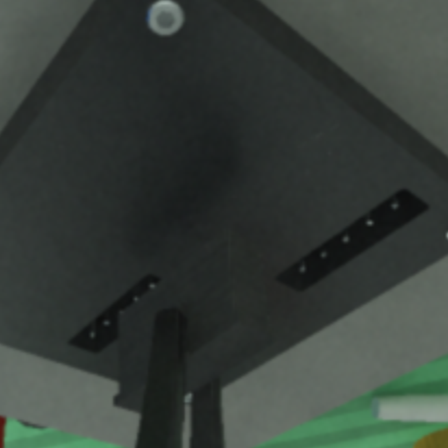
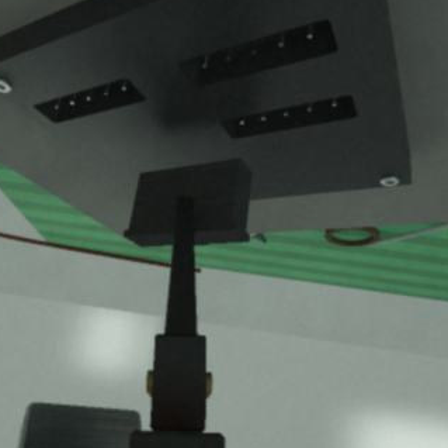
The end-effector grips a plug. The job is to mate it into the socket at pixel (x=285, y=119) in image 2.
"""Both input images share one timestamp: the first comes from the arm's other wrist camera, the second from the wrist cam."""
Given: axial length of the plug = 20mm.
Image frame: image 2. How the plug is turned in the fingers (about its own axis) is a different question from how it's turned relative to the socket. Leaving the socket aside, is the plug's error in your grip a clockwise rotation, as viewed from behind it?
No

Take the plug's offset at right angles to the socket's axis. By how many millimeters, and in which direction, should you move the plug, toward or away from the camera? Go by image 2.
16.3 mm toward the camera

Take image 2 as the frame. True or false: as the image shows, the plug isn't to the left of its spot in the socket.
False
